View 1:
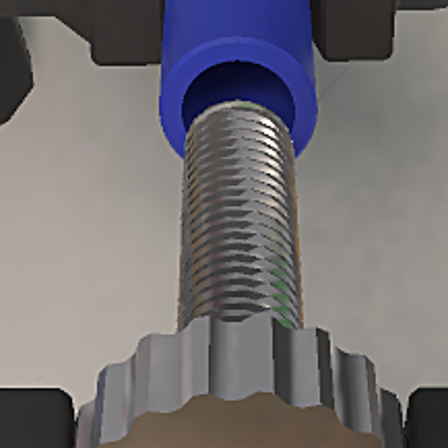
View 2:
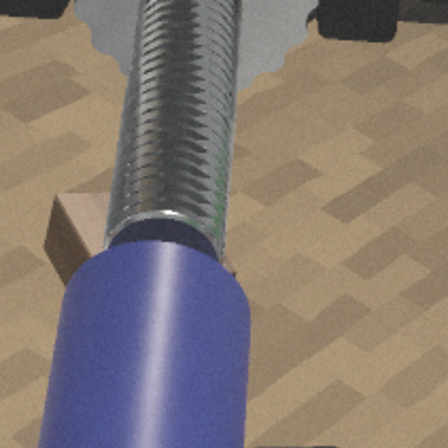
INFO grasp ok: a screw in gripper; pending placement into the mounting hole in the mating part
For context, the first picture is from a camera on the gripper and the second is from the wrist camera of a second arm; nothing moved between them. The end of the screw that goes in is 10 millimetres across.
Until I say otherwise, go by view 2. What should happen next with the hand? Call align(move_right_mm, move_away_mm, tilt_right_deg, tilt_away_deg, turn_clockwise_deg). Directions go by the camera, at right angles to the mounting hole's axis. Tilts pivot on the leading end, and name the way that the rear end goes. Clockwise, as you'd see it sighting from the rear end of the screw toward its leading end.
align(0.0, 0.0, 0, 0, 0)
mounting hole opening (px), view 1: [238, 113]
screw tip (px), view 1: [238, 147]
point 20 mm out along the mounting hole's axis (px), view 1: [239, 233]
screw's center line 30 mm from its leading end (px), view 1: [240, 349]
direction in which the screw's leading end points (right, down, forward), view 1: [-0.04, -0.71, 0.71]
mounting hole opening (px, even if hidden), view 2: [156, 314]
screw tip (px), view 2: [162, 264]
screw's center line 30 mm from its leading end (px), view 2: [185, 56]
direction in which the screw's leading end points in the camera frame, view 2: [-0.05, 0.76, -0.65]
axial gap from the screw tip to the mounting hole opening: 6.2 mm
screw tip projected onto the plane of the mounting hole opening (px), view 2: [156, 314]
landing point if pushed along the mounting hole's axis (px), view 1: [238, 113]
